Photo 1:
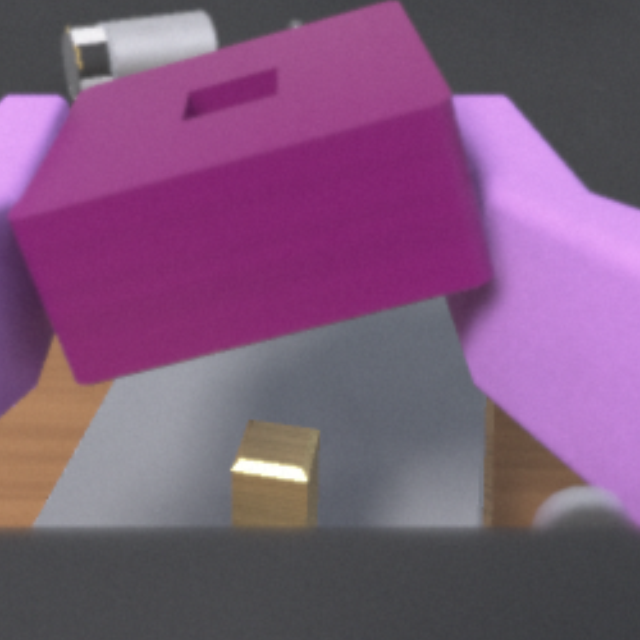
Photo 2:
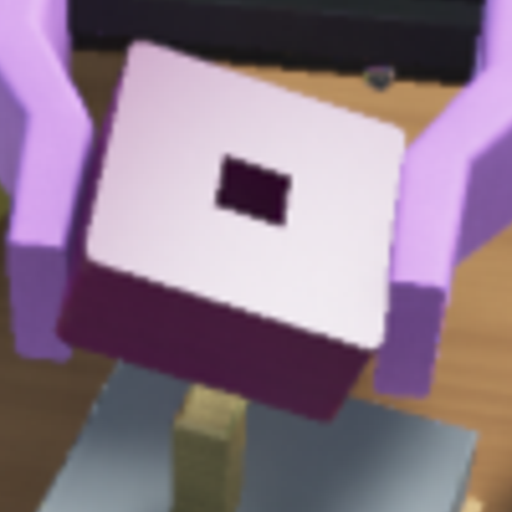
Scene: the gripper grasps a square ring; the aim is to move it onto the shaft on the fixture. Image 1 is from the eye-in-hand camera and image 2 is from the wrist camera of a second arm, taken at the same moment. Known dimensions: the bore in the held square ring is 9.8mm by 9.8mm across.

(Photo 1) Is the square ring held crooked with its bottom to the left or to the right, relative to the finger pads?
Right
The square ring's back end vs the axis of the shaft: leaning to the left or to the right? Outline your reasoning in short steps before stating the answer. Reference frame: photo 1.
Bottom at [278, 242]
10 mm back along its center line: [252, 158]
If it were straight, that would be at [279, 157]
The difference has a component of 27.1 px to the left
At about 9.66 px/mm, that's 27.1 / 9.66 = 2.8 mm
Its back end leans asin(2.8 / 10) = 16° that way, so its bottom points to the right
=> Left
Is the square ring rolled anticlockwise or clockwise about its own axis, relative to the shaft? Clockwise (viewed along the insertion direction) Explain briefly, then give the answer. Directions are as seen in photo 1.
Across its bottom, its midline runs from [104, 288] to [459, 194]
Matched to the shaft, that would run from [114, 269] to [462, 212]
So it's rolled about 13° anticlockwise
=> Anticlockwise
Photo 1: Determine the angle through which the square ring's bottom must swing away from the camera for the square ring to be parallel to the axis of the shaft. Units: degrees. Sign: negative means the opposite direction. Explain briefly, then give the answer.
If it were straight, the square ring would be seen about 60° from end-on
It's seen about 65° from end-on
Its back end leans 65 - 60 = 5° further from the camera, so its bottom points nearer to the camera
=> 5
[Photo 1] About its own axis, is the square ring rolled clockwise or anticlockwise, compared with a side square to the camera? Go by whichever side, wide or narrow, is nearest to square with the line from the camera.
Clockwise
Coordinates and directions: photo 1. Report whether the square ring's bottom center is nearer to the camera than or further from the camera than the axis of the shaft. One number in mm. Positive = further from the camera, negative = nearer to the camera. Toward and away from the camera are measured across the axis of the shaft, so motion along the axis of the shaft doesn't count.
-0.1
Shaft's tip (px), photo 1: [276, 443]
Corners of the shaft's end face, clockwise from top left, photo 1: [254, 420], [311, 428], [300, 468], [240, 459]
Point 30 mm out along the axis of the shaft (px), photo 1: [277, 217]
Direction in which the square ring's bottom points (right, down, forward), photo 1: [0.28, 0.91, 0.31]
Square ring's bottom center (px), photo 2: [214, 274]
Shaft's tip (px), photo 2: [209, 408]
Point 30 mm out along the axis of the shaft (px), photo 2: [215, 258]
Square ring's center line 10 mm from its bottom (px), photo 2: [236, 227]
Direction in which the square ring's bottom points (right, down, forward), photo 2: [-0.29, 0.46, 0.84]
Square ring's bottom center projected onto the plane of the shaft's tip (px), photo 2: [209, 407]
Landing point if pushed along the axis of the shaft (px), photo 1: [277, 444]
